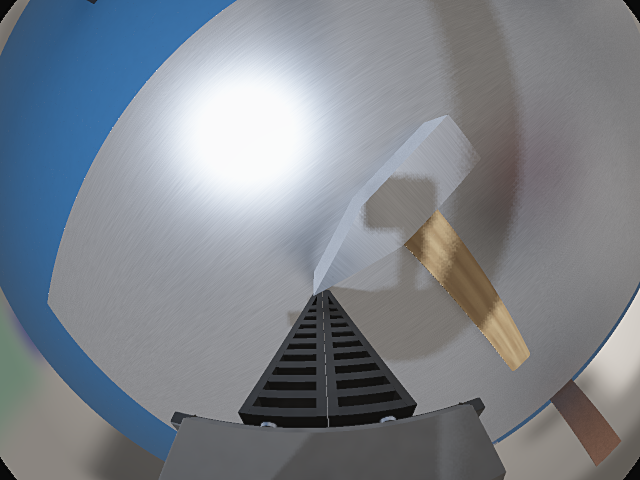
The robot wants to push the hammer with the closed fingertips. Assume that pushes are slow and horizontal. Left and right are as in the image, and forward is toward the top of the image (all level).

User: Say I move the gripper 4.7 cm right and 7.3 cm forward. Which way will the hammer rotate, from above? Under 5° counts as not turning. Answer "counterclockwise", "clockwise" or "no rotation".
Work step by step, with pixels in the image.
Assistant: The push goes from (322, 296) to (403, 183).
In the image, it goes mostly up.
The center of mass is at (414, 213). Projected to the push's height, it's at (410, 210).
The push's line passes left of the center of mass.
Pushing up, left of the center of mass, turns it clockwise.
Answer: clockwise

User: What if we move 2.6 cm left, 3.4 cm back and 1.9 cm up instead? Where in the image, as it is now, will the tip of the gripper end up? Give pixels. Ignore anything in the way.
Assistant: (282, 353)

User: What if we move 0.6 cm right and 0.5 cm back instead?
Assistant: (331, 302)

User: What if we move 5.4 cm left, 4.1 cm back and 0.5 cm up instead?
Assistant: (248, 344)
